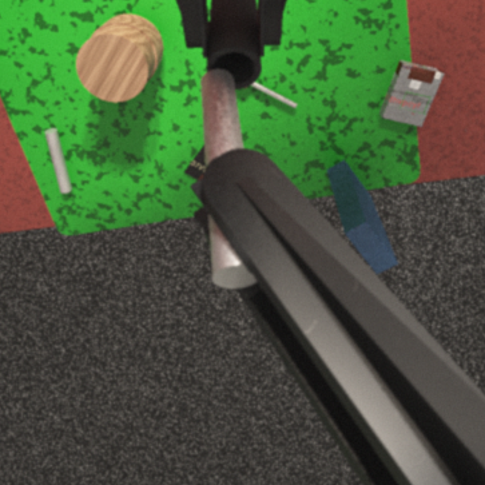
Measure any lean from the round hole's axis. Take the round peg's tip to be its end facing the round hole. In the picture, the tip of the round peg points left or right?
left
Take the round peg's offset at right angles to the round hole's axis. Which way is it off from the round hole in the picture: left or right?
Left
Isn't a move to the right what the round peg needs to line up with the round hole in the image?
Yes
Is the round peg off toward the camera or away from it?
away
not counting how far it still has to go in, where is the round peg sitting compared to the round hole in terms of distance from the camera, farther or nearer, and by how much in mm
farther, 4.2 mm
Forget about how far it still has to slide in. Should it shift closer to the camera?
Yes
